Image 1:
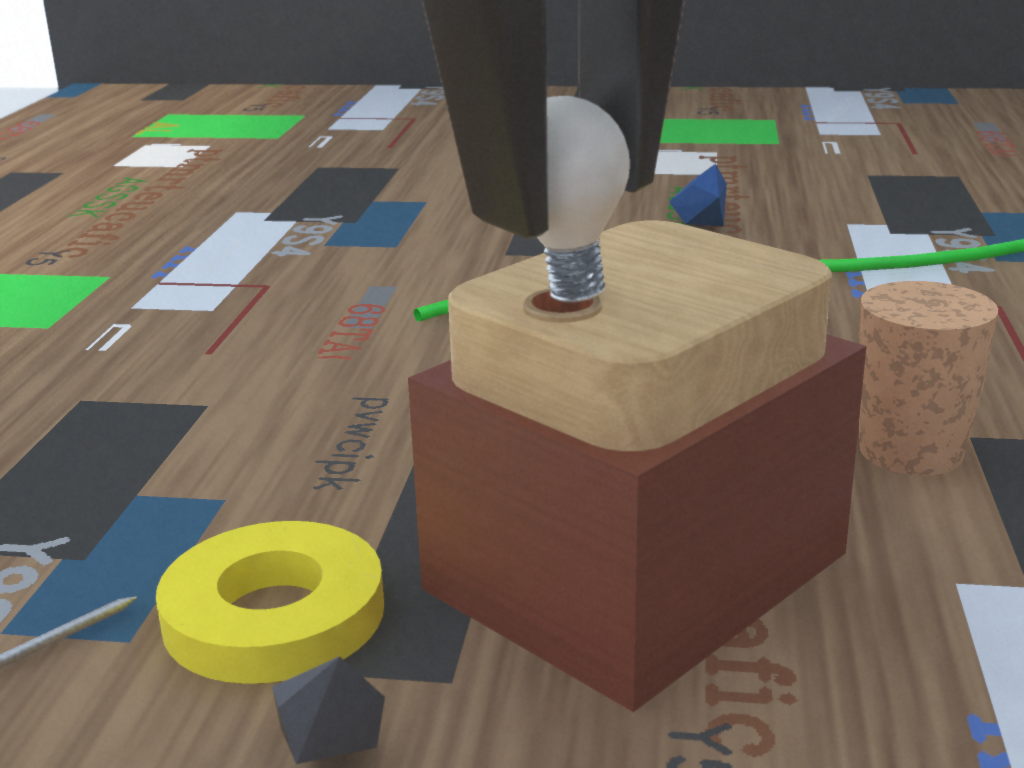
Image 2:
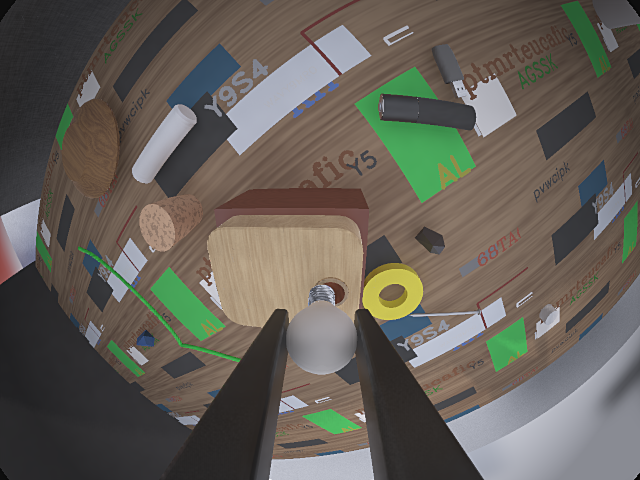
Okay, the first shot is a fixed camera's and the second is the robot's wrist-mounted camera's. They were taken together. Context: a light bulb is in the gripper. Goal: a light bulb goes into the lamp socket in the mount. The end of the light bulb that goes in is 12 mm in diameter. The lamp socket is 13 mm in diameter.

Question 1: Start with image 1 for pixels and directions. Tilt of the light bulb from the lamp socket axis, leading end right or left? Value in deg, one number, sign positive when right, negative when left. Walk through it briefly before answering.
Leading end at [577, 292]
30 mm back along its center line: [560, 153]
If it were straight, that would be at [577, 152]
The difference has a component of 16.8 px left
At about 5.0 px/mm, that's 16.8 / 5.0 = 3.4 mm
Its back end leans asin(3.4 / 30) = 7° that way, so its leading end points right
=> +7
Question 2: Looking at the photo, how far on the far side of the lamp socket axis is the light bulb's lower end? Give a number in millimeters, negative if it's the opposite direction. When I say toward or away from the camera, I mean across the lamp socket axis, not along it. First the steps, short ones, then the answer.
Image 1: leading end at [577, 292], lamp socket at [562, 301]
Image 2: leading end at [321, 293], lamp socket at [331, 293]
Let g be the gap along the axis, d the offset away from image 1's camera, and s the offset to the right in image 1
s ≈ 3.2 mm
In image 1 it looks 1.8 mm out along the axis: 0.93 g + 0.37 d = 1.8
In image 2 it looks -4.4 mm across the axis (right is positive): -0.7 d - 0.72 s = -4.4
Solving: g = 0.7 mm, d = 3.0 mm
=> +3.0
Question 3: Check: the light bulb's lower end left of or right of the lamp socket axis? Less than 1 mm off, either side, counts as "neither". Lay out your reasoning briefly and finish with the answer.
Leading end at [577, 292], lamp socket at [562, 301]
Gap along the axis ≈ 0.8 mm
Pushed straight in, it lands at [577, 295]
Its miss has a component of 15.4 px right
Scale that way ≈ 4.78 px/mm
Offset = 15.4 / 4.78 = 3.2 mm
=> right
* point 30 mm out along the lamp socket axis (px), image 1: [561, 160]
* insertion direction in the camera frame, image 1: [0.02, 0.91, 0.42]
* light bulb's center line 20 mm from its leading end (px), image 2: [321, 324]
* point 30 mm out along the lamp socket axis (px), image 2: [327, 339]
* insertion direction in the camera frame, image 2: [0.08, -0.40, 0.91]
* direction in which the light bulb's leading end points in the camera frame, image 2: [0.00, -0.47, 0.88]
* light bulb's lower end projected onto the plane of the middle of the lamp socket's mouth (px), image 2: [321, 292]
